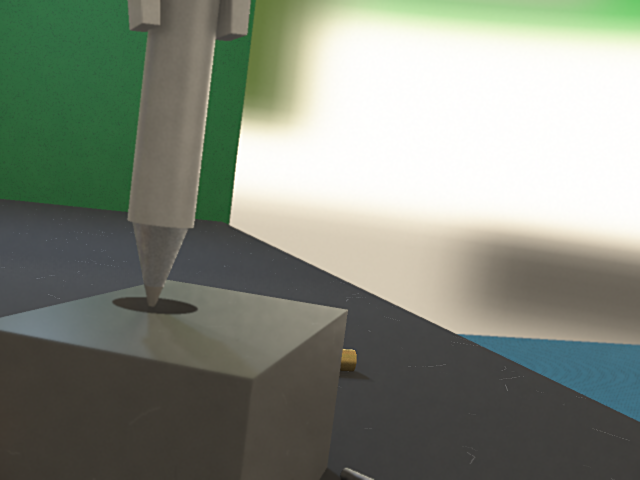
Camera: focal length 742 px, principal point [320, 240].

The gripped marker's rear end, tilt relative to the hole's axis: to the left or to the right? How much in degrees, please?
0°
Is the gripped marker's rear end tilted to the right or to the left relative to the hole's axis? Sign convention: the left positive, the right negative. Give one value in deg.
0
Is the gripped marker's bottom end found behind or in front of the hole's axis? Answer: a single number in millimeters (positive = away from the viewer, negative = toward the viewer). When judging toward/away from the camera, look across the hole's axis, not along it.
-1.9
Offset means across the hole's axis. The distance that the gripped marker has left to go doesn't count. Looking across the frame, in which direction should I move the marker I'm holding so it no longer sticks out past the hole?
To the right.
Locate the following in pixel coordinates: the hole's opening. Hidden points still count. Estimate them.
[155, 305]
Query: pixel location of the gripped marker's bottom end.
[151, 305]
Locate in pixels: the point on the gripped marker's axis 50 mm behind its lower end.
[172, 117]
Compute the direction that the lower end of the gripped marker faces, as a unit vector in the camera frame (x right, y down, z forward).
[-0.13, 0.99, 0.08]
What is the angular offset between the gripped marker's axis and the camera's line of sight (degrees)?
79°
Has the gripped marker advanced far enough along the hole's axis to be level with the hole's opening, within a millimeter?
Yes
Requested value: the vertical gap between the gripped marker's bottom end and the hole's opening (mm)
0.2 mm
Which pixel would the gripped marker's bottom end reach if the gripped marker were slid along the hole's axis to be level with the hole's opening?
[151, 306]
